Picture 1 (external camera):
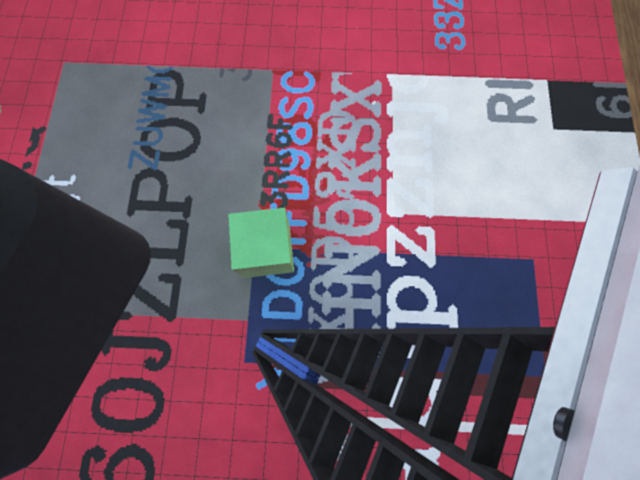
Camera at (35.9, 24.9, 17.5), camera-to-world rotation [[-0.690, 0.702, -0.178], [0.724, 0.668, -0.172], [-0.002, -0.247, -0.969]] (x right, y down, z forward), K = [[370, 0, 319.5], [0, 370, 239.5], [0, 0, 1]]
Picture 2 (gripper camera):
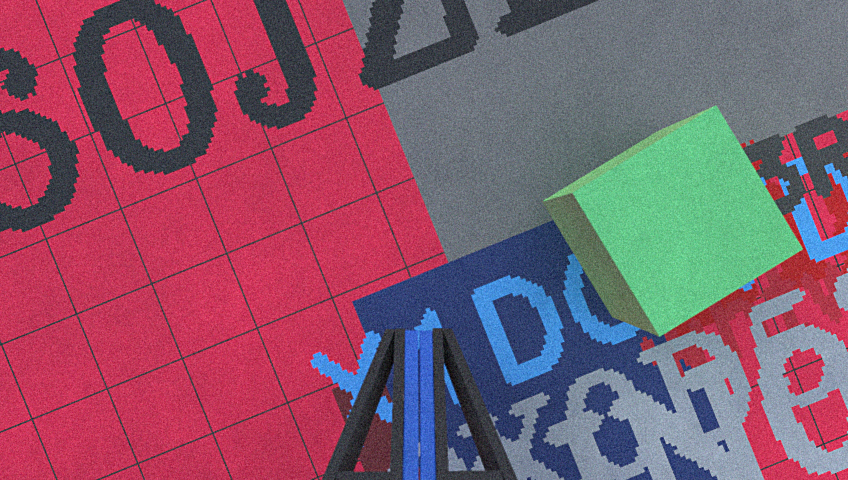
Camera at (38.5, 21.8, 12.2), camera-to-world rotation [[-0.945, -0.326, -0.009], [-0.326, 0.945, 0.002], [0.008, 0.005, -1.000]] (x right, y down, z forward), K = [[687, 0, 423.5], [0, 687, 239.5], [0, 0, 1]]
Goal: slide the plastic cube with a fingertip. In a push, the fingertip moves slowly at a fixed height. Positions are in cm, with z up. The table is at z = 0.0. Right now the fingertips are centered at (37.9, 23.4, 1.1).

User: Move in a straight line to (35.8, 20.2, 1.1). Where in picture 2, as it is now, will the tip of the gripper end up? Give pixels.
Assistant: (608, 197)

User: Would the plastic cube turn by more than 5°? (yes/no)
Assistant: yes
